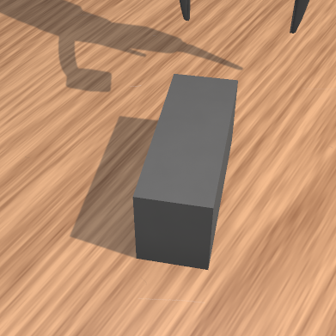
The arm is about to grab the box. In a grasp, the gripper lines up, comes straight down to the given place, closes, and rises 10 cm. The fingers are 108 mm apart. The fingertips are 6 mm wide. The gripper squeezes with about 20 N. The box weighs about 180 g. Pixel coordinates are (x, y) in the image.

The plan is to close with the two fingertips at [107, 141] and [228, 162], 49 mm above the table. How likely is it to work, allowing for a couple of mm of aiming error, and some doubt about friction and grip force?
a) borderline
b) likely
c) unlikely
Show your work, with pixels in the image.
Way in: clear.
The fingers overlap it by 23 mm from their tips.
Width at the pads: 59 mm
Once gripped, the pads press on it head-on.
Weight: about 180 g
Center of mass: [189, 164], 6 mm horizontally from the middle of where it's gripped
The pads can hold that.
Answer: b
